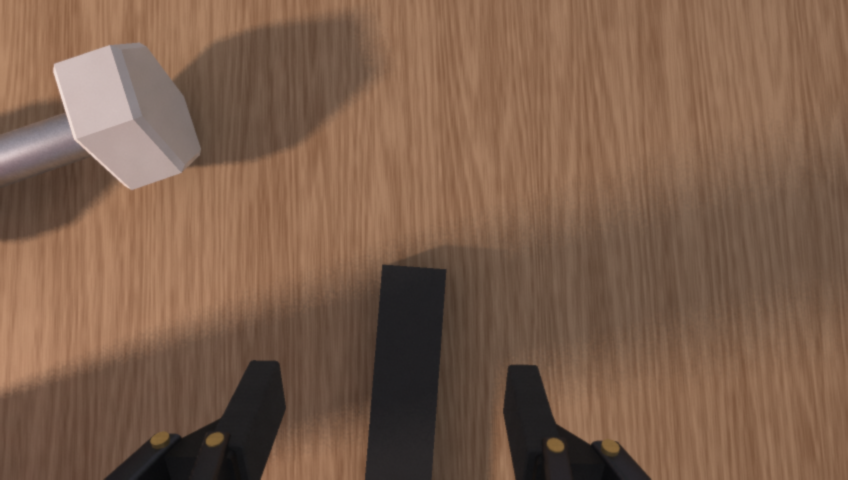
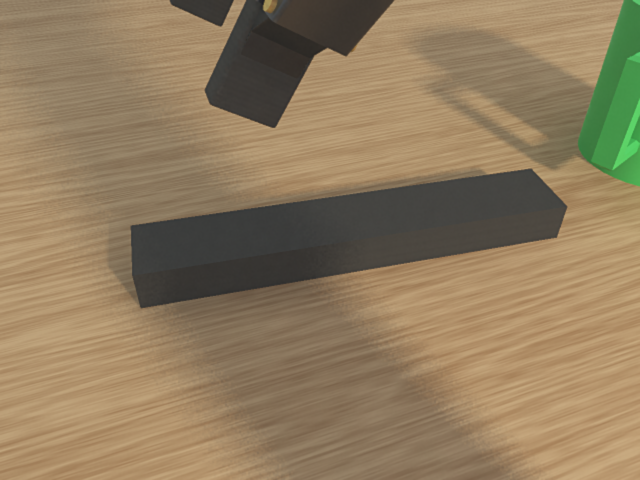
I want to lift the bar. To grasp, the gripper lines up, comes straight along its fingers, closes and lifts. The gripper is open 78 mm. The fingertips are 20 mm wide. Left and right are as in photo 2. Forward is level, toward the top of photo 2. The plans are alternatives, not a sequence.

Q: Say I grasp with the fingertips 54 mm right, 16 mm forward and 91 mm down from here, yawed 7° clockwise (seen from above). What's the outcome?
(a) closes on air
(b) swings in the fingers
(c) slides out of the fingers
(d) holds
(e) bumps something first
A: d

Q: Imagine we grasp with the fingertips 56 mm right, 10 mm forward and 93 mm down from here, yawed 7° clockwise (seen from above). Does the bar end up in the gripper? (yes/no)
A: yes

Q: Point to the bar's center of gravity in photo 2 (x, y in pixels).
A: [354, 231]
